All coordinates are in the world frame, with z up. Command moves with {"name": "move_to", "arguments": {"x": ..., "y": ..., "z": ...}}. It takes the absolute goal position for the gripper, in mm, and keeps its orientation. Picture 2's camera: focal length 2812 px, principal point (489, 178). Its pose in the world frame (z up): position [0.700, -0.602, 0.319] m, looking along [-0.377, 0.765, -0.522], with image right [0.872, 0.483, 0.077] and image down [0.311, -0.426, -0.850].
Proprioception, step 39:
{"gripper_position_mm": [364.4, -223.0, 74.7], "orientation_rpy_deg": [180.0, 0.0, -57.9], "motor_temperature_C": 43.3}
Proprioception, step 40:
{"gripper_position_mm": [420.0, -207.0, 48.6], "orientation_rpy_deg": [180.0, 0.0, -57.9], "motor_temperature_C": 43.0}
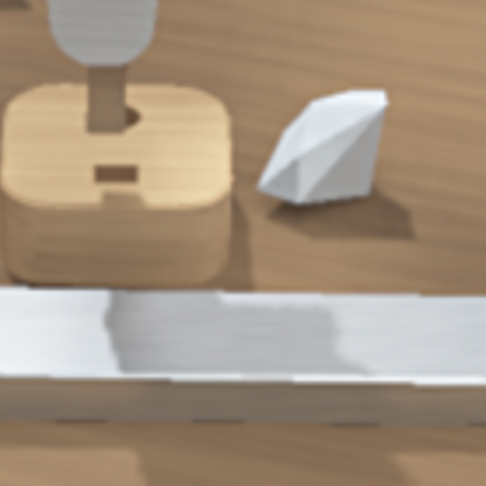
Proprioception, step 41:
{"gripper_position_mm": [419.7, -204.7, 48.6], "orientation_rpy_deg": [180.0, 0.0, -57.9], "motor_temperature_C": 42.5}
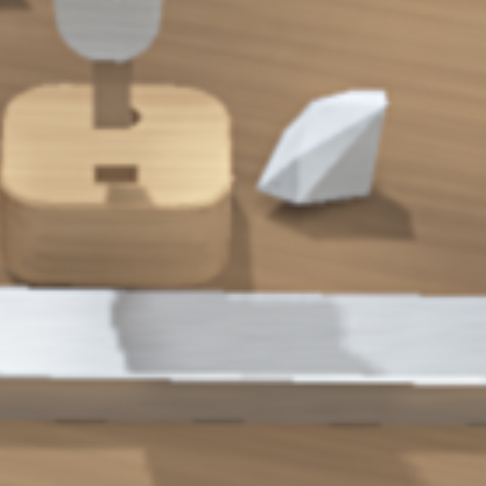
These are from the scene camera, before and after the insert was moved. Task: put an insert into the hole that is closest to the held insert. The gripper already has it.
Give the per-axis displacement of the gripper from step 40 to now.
[-0.3, 2.3, 0.0]

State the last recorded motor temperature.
42.5 C

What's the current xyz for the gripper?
[419.7, -204.7, 48.6]
